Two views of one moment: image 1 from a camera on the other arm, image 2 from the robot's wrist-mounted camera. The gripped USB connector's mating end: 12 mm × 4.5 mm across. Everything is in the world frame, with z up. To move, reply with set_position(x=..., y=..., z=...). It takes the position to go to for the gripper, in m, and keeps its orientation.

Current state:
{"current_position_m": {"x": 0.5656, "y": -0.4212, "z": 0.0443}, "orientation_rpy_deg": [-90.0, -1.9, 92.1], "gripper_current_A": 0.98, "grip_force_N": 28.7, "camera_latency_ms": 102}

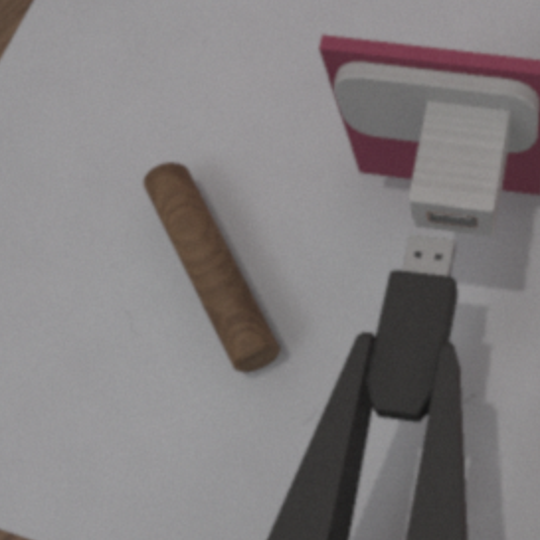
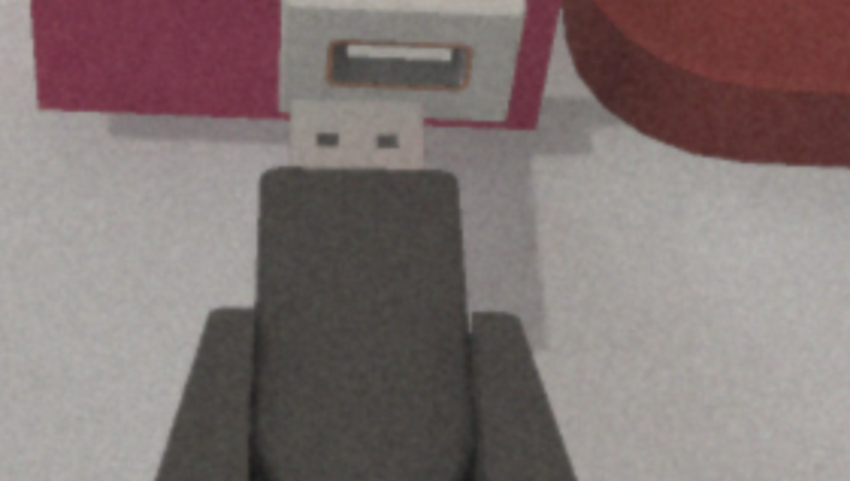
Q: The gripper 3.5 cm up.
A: set_position(x=0.5656, y=-0.4212, z=0.0793)
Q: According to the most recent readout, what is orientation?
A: [-90.0, -1.9, 92.1]
